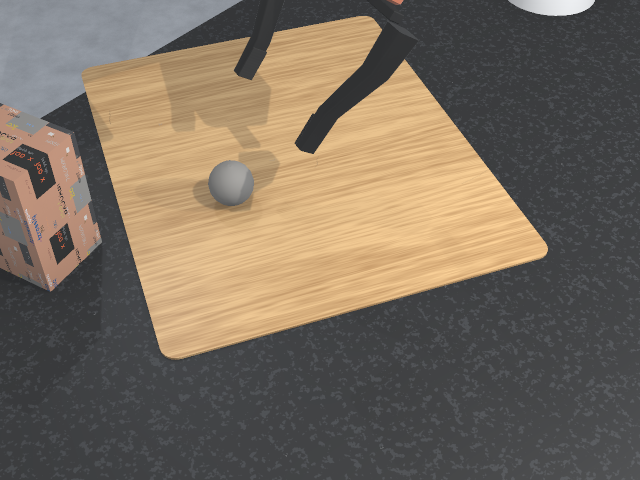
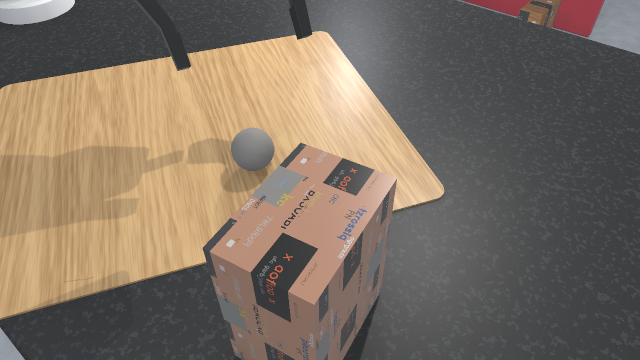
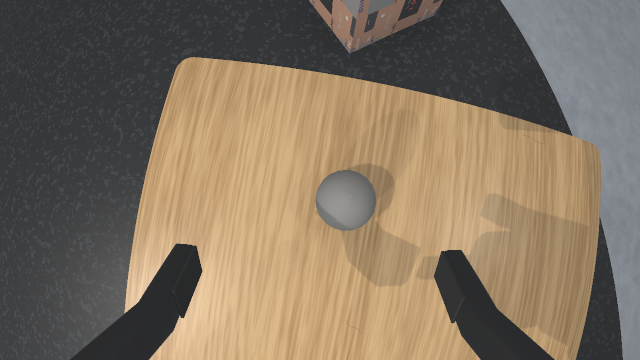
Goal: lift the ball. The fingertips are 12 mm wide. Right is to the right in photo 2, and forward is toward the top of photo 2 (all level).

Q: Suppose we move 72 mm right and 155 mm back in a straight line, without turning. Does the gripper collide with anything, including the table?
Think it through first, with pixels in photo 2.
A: Path of the gripper's tip: [247, 52] to [366, 219]
Height above the table: 79 mm to 79 mm
After 138 mm, a finger hits the box at [262, 204].
Answer: Yes
